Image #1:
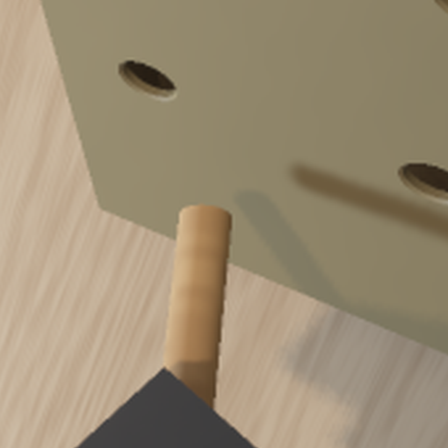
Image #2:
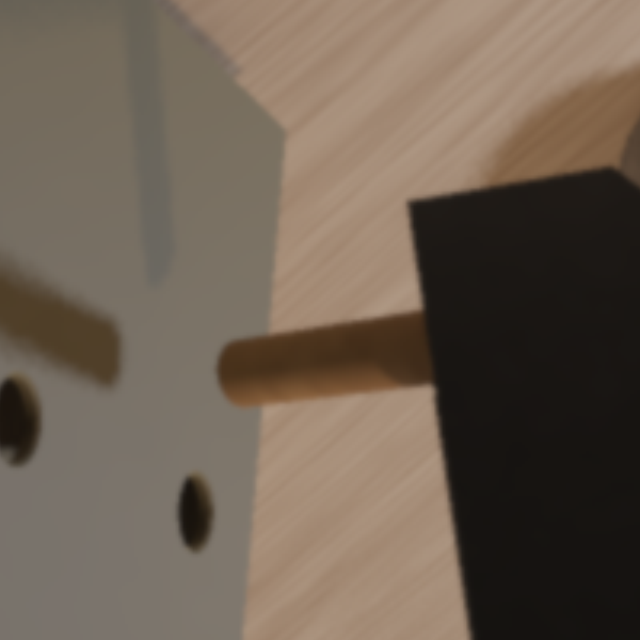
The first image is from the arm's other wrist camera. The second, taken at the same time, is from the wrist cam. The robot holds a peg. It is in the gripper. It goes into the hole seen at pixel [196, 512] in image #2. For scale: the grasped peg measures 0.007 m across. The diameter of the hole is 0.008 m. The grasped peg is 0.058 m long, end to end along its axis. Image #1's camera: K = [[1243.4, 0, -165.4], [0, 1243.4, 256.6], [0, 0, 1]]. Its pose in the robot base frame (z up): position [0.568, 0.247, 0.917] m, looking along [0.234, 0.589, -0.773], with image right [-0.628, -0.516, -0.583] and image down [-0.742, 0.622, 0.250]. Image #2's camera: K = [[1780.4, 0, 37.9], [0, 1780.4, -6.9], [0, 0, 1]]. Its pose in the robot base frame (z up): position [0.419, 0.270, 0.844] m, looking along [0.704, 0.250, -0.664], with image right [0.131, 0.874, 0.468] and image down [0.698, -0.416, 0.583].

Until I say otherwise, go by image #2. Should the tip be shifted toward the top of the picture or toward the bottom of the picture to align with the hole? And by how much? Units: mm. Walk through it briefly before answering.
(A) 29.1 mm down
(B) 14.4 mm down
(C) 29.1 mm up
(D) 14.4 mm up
Tip at [241, 373], hole at [196, 512]
Gap along the axis ≈ 10.2 mm
Pushed straight in, it lands at [154, 374]
Its miss has a component of 137.2 px toward the top of the picture
Scale that way ≈ 9.52 px/mm
Offset = 137.2 / 9.52 = 14.4 mm
Final answer: B
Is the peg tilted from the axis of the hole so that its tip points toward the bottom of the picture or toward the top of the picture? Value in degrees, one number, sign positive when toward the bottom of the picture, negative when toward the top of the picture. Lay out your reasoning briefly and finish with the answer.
Tip at [241, 373]
20 mm back along its center line: [385, 353]
If it were straight, that would be at [426, 372]
The difference has a component of 16.0 px toward the top of the picture
At about 10.52 px/mm, that's 16.0 / 10.52 = 1.5 mm
Its back end leans asin(1.5 / 20) = 4° that way, so its tip points toward the bottom of the picture
Final answer: 4
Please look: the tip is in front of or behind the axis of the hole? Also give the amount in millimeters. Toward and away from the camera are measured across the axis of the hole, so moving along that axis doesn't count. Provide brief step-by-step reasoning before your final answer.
Image #2: tip at [241, 373], hole at [196, 512]
Image #1: tip at [205, 216], hole at [147, 81]
Let g be the gap along the axis, d the offset away from image #2's camera, and s the offset downward in image #2
s ≈ -14.4 mm
In image #2 it looks 4.5 mm out along the axis: 0.89 g + 0.45 d + 0.02 s = 4.5
In image #1 it looks 16.3 mm across the axis (right is positive): -0.83 d - 0.56 s = 16.3
Solving: g = 10.4 mm, d = -9.9 mm
Final answer: In front, 9.9 mm
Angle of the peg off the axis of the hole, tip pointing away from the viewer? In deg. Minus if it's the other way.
21
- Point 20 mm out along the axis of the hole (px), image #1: [75, 201]
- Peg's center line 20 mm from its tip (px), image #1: [191, 352]
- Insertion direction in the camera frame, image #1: [0.53, -0.82, 0.20]
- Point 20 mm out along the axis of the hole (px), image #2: [369, 518]
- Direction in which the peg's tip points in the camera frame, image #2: [-0.61, 0.26, 0.75]
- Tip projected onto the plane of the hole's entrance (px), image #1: [240, 156]
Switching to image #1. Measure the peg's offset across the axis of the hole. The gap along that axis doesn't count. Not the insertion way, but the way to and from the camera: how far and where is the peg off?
7.2 mm too far from the camera
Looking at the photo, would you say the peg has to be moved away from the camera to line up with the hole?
No
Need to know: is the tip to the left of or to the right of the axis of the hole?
Right
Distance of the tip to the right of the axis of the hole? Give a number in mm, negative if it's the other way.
15.9
